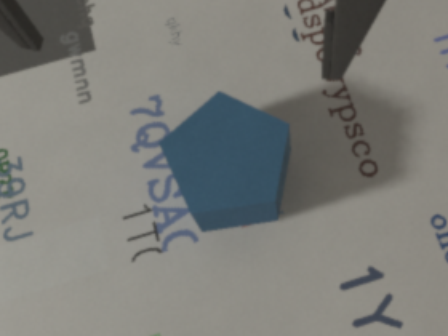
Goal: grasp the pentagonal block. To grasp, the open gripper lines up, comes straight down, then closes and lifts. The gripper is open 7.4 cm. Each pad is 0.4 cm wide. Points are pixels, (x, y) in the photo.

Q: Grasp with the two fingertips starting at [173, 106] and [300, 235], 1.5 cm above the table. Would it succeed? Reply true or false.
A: true
